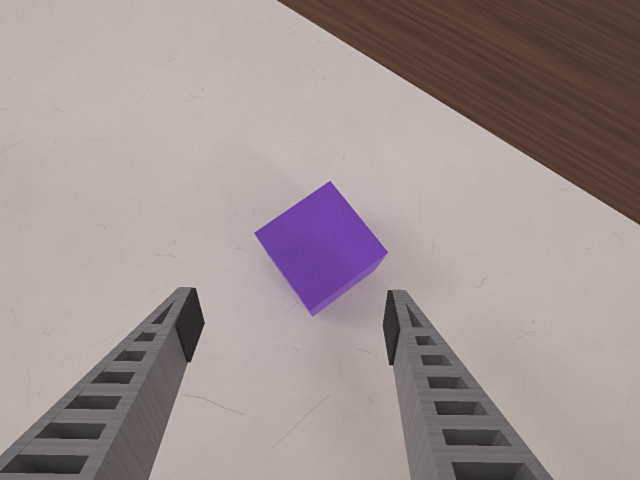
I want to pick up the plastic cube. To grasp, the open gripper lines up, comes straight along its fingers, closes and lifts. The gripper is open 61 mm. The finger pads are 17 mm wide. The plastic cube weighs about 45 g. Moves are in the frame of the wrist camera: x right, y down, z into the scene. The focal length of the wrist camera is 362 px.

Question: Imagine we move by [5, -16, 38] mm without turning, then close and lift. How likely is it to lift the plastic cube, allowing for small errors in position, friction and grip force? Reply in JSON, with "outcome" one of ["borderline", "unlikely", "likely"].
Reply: {"outcome": "borderline"}

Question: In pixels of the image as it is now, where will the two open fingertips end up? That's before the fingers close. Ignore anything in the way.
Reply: [240, 252] and [380, 253]

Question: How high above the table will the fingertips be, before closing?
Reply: 17 mm

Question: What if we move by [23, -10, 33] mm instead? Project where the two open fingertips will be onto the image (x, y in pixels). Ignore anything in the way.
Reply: [281, 269] and [425, 270]

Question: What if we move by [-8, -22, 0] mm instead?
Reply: [176, 240] and [359, 242]
